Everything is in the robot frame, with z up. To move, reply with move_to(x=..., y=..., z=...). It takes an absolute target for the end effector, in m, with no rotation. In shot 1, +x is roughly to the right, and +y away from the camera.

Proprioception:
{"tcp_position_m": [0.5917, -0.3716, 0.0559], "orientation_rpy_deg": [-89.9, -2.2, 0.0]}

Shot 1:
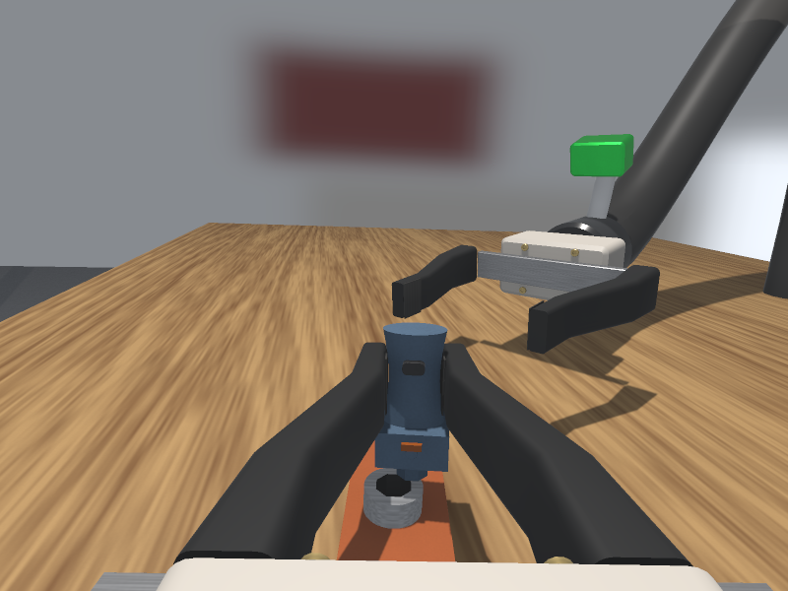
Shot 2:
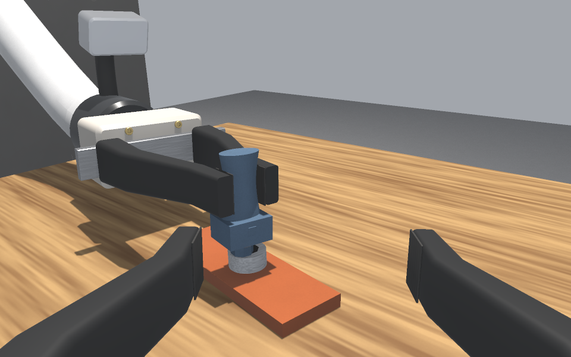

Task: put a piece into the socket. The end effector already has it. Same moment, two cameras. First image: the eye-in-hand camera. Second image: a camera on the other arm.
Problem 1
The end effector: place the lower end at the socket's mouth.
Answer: move_to(x=0.5851, y=-0.3768, z=0.0537)
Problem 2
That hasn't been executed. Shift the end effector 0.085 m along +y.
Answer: move_to(x=0.5917, y=-0.2866, z=0.0559)
